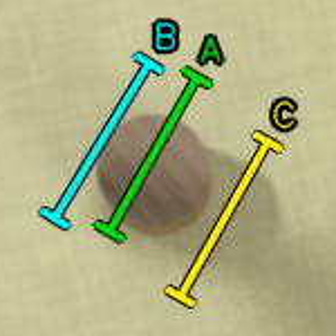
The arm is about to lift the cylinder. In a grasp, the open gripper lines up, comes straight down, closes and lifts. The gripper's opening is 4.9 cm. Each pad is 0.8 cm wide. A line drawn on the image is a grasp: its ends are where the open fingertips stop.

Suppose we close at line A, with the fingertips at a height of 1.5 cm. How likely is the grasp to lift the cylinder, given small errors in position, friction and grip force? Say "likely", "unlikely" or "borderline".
likely
